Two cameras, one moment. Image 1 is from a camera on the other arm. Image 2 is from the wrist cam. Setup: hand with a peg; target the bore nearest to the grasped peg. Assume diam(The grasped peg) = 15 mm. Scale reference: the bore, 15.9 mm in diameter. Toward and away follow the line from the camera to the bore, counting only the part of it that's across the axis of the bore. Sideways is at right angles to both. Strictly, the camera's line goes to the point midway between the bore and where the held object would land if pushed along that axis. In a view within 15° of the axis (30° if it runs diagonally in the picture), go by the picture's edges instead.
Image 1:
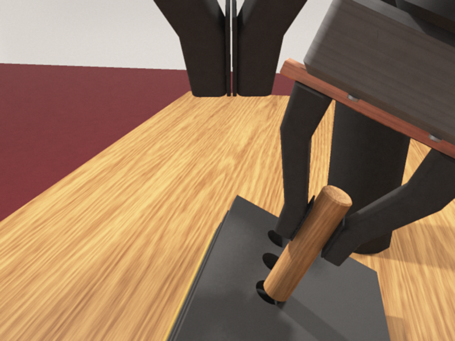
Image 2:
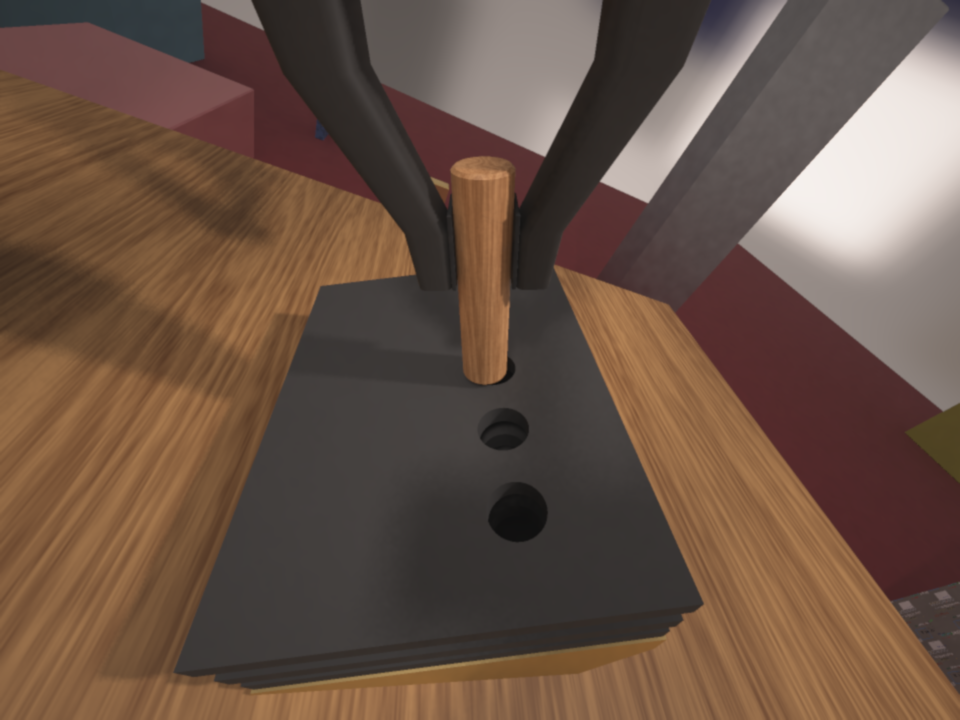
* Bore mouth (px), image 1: (269, 292)
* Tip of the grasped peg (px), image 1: (275, 291)
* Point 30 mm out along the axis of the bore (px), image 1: (297, 253)
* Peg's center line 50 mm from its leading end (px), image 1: (320, 221)
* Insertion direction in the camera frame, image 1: [-0.44, 0.78, 0.45]
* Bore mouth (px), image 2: (493, 368)
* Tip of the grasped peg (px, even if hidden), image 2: (484, 370)
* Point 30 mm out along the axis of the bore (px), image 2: (487, 299)
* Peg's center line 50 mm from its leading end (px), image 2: (483, 233)
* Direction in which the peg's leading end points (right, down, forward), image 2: [0.02, 0.73, 0.69]
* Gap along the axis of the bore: 0.001 m
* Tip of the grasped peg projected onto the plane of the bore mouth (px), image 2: (485, 373)
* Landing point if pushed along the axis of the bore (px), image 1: (274, 292)
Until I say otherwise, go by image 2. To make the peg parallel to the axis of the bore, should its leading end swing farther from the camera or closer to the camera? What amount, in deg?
Farther, 1°
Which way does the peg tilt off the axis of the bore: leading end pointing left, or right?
Left
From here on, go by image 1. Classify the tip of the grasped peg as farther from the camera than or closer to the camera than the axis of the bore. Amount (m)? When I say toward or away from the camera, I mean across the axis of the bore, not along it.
Farther, 0.003 m
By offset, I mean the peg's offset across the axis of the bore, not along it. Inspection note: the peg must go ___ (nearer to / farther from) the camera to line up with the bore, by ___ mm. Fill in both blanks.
Nearer to, 3 mm
